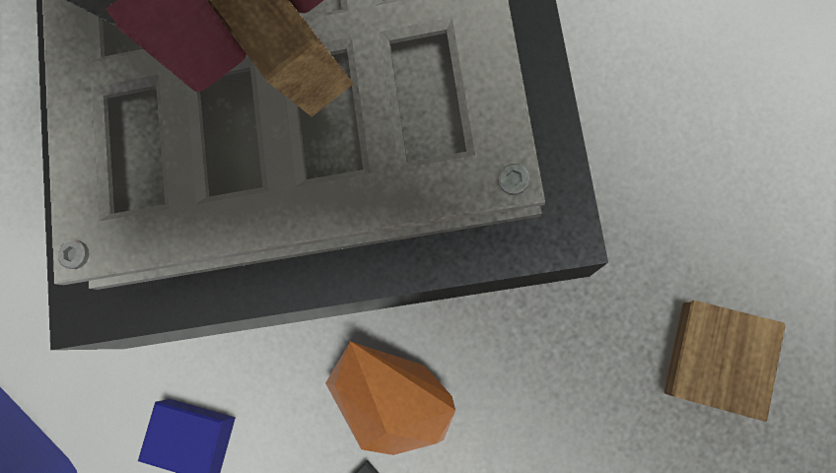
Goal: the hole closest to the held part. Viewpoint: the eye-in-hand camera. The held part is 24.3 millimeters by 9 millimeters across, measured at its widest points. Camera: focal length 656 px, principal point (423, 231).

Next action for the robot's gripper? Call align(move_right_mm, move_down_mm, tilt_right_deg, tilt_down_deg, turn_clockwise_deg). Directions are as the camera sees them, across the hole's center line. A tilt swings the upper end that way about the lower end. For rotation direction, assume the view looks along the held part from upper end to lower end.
align(-2.5, 0.4, 0, -7, 28)

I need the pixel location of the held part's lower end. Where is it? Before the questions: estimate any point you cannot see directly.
(291, 46)

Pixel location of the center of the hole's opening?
(324, 110)

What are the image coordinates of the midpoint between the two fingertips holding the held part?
(260, 16)

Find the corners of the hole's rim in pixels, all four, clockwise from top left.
(288, 56), (345, 45), (361, 167), (302, 177)

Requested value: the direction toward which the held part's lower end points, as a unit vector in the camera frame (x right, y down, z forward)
[0.11, 0.05, 0.99]

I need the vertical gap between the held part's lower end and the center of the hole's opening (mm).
30

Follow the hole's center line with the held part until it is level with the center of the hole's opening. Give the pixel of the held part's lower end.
(335, 108)

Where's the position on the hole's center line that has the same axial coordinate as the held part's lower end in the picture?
(277, 49)

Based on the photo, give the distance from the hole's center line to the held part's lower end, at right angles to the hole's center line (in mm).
3
